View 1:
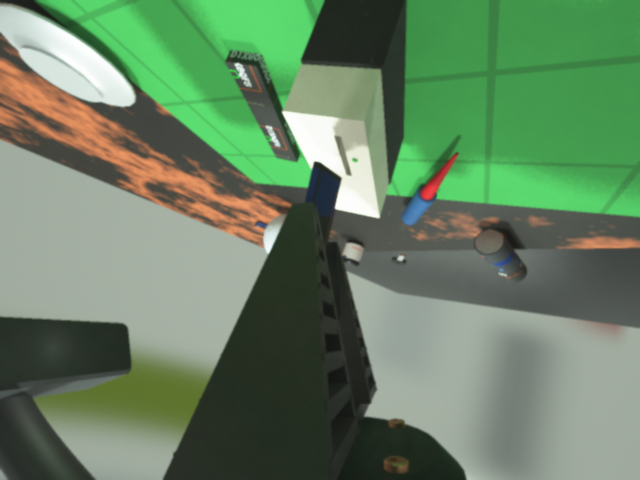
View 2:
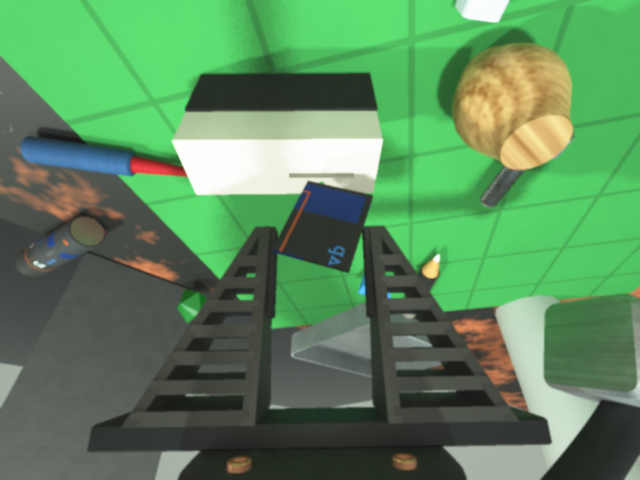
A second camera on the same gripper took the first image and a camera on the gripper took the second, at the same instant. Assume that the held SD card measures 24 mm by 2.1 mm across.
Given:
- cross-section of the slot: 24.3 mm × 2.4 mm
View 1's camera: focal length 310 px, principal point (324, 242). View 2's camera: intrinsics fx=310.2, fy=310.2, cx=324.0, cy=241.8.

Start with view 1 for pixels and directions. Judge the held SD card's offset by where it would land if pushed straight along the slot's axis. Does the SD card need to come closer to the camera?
No.
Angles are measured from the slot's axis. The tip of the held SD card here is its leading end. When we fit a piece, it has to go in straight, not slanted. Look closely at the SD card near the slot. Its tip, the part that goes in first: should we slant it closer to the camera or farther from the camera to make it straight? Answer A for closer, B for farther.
B
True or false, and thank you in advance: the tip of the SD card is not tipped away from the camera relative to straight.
True
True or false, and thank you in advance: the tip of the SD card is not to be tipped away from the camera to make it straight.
False
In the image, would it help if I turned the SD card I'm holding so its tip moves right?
Yes
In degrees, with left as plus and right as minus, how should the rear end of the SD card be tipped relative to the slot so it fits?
+6°
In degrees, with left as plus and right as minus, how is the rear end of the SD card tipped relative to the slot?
-6°
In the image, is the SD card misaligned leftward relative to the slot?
Yes
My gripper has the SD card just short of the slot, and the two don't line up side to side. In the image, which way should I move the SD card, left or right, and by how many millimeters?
Right, 3 mm
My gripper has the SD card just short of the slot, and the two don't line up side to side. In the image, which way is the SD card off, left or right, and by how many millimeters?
Left, 3 mm
